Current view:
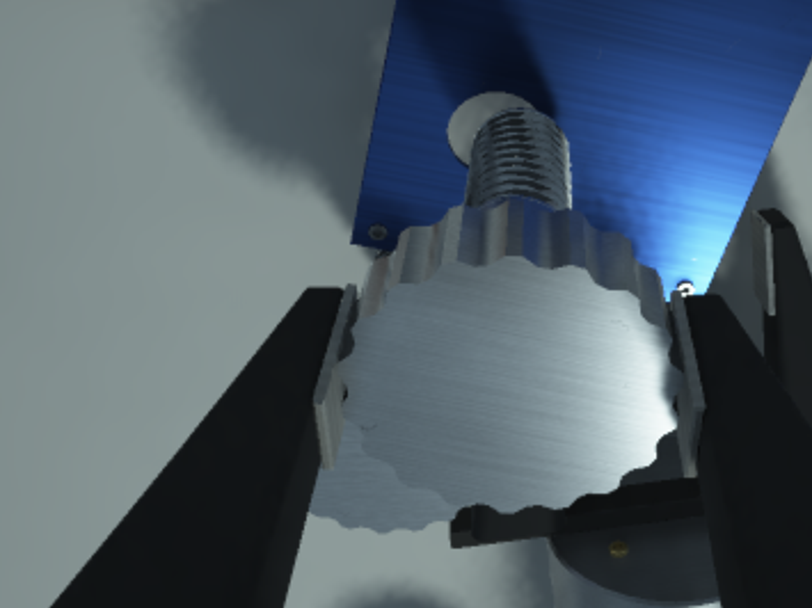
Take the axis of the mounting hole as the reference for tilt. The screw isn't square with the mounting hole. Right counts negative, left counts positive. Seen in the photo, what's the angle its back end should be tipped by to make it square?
-2°

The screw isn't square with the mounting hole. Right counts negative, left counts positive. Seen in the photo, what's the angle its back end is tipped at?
2°

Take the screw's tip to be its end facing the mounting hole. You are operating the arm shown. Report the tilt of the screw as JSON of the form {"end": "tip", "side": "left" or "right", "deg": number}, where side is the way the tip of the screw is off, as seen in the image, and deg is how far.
{"end": "tip", "side": "right", "deg": 2}

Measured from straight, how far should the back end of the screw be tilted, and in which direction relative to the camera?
2°, away from the camera

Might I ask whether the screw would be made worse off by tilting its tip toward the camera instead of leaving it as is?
No

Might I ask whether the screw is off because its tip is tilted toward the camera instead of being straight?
No

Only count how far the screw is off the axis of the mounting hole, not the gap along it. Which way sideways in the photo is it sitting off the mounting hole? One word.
right

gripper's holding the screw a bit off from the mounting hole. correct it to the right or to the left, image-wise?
to the left
